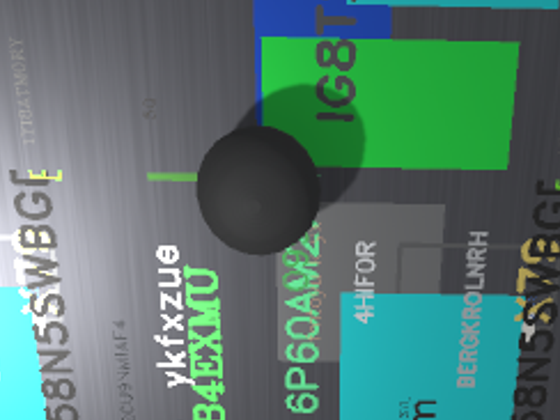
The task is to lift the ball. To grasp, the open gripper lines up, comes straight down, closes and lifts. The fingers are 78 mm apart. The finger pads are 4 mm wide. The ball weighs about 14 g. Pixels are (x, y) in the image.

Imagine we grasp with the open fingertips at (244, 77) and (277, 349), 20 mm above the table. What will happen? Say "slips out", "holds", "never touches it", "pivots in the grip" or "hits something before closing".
holds
